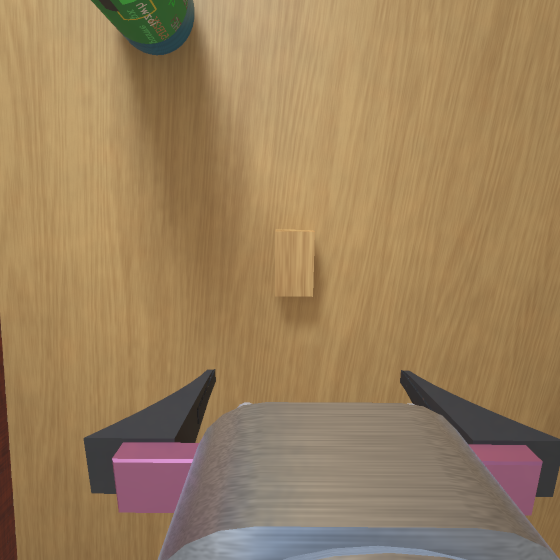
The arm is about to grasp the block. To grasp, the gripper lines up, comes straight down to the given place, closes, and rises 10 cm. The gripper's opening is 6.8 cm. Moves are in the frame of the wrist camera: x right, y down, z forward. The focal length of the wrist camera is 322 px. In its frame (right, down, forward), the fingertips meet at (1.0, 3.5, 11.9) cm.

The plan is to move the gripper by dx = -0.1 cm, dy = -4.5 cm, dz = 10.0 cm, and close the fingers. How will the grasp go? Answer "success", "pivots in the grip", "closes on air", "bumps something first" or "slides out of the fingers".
closes on air

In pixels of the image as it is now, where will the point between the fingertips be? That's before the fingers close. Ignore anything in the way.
(293, 265)

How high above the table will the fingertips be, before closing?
2.3 cm

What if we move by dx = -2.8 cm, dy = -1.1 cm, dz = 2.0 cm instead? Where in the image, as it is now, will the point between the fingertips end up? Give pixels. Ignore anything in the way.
(238, 337)

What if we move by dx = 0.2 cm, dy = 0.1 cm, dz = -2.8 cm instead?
(324, 408)
